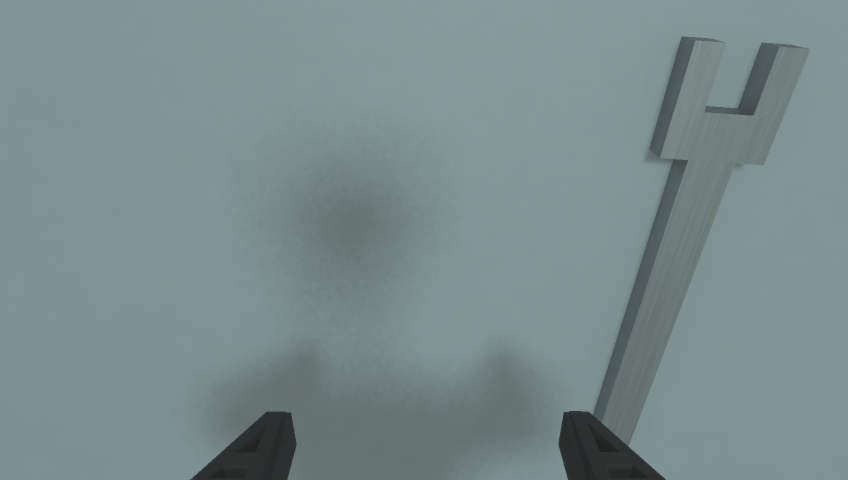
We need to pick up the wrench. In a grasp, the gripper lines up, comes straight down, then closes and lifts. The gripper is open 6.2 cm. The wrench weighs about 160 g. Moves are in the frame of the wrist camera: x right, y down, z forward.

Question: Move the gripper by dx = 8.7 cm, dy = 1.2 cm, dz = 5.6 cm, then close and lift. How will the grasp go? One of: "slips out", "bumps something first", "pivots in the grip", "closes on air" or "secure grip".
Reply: closes on air

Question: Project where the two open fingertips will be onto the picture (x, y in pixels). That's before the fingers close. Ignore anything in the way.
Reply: (590, 403) and (772, 403)

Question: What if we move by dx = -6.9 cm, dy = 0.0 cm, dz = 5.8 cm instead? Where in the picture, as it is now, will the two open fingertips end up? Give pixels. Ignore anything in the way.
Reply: (137, 367) and (316, 367)

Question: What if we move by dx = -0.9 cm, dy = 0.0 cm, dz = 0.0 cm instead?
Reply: (256, 429) and (522, 429)

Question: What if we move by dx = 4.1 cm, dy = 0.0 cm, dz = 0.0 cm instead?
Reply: (468, 428) and (734, 427)
